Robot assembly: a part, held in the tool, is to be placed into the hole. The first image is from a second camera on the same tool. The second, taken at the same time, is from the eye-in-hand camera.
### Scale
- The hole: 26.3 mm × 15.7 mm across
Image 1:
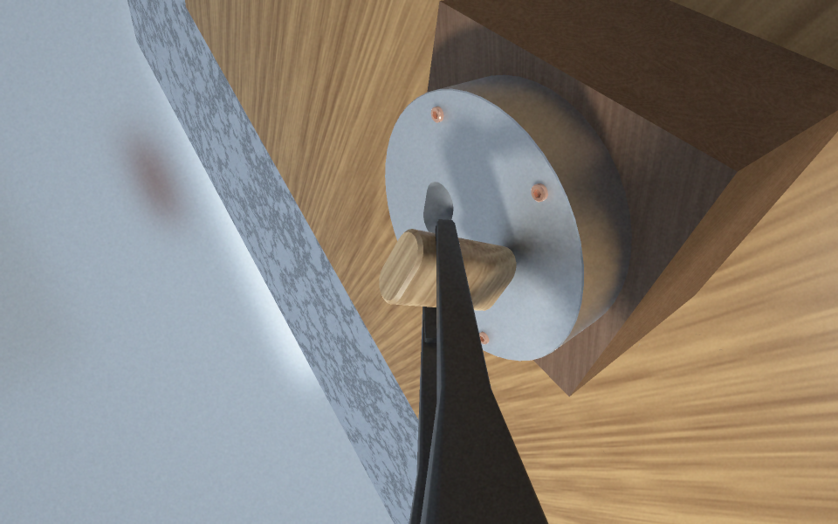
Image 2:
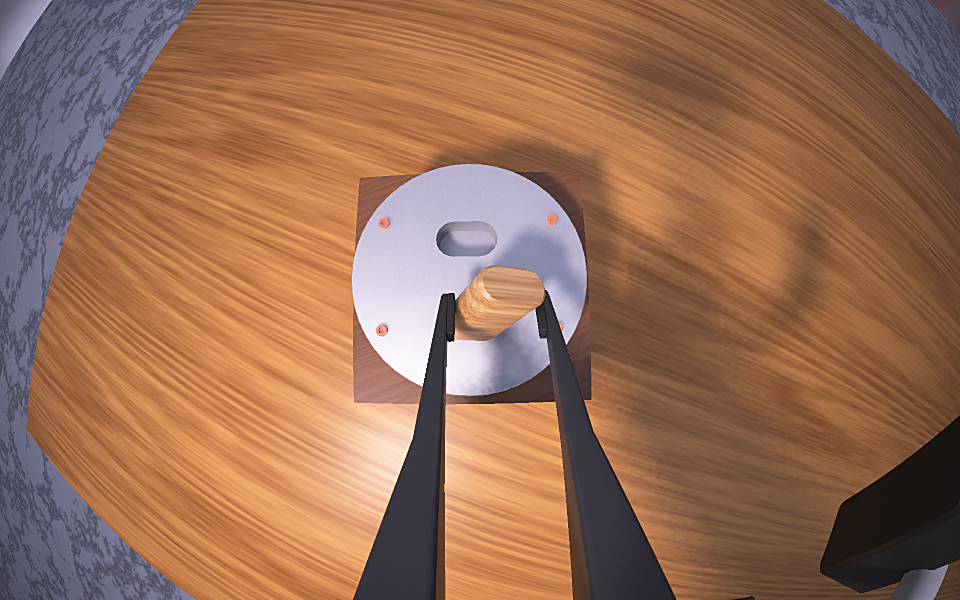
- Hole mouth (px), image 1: (437, 212)
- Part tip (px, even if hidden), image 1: (493, 279)
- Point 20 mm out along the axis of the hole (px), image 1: (395, 230)
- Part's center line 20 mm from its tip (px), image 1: (448, 273)
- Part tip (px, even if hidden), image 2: (469, 324)
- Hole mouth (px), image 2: (466, 238)
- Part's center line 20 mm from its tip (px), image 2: (489, 306)
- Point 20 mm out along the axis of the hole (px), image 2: (464, 224)
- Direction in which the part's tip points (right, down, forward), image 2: [-0.40, 0.37, 0.84]
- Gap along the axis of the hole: 5.2 mm
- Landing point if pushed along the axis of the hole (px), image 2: (469, 325)
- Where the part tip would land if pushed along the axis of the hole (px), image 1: (504, 273)
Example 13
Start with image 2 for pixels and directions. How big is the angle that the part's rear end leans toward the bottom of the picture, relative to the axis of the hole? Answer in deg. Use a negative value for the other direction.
-16
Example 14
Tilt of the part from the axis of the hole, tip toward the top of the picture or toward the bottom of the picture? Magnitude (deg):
16° down
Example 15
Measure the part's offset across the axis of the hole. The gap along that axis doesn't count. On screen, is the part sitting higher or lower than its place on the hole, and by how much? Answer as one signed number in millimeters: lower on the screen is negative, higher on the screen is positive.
-37.0 mm
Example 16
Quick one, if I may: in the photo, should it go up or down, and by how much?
Up, 37.0 mm
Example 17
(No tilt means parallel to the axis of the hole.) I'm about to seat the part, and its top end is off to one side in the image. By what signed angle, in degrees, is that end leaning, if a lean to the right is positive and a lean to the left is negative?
24°
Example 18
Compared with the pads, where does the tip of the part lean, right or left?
Left
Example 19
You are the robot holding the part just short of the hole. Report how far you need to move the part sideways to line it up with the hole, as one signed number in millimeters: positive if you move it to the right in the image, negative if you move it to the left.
-1.4 mm
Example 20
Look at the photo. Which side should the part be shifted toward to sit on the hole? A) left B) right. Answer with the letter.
A
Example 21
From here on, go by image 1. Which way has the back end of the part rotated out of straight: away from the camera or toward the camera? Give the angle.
Toward the camera, 12°
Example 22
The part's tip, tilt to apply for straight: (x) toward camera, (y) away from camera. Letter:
x
